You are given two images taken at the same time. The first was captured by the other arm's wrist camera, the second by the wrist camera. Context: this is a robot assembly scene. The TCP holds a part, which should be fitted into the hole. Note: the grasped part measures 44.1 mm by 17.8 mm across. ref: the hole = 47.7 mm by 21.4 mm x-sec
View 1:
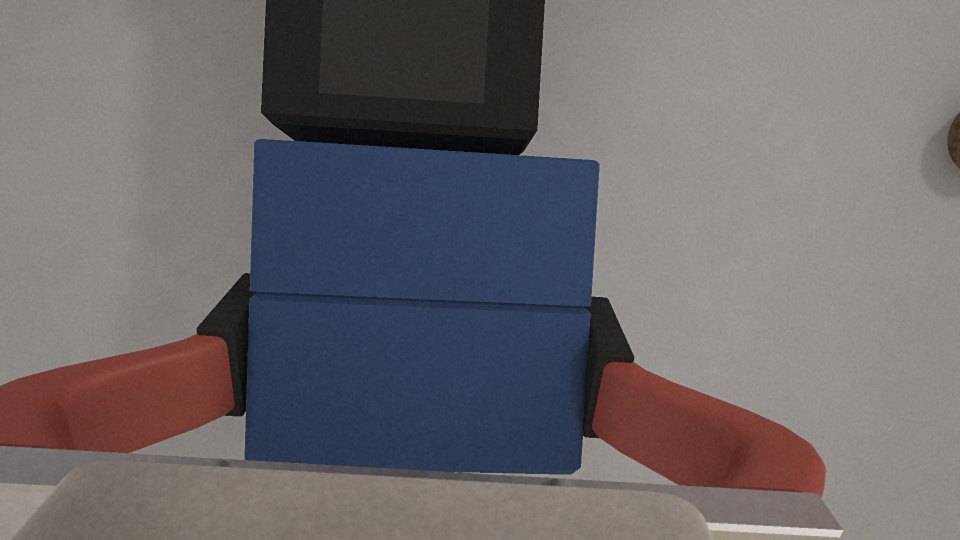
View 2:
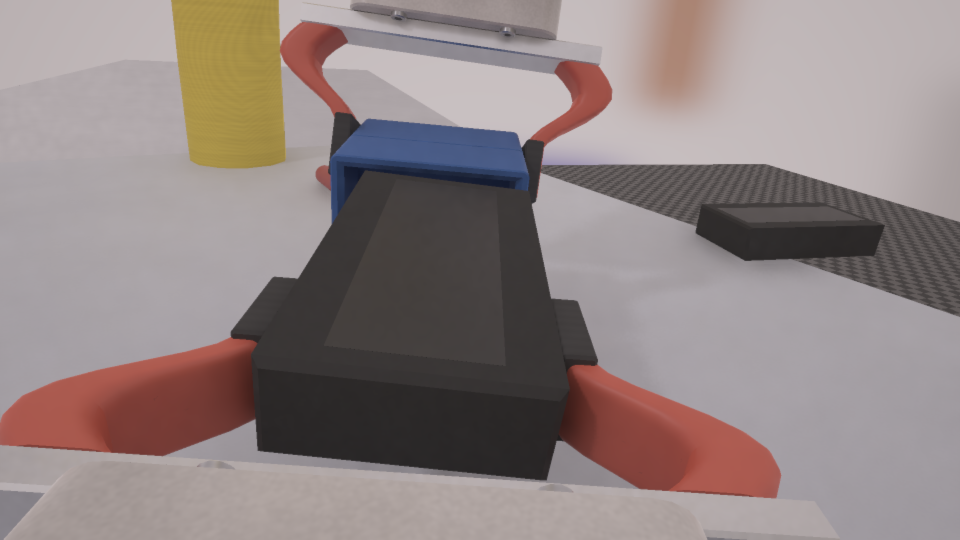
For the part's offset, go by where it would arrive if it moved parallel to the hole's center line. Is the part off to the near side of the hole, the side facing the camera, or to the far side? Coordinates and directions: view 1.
near
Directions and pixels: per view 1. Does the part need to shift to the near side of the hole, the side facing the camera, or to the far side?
far
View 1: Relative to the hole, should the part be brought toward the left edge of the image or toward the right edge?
It should be brought toward the right edge.
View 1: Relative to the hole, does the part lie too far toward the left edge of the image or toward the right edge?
It lies too far toward the left edge.
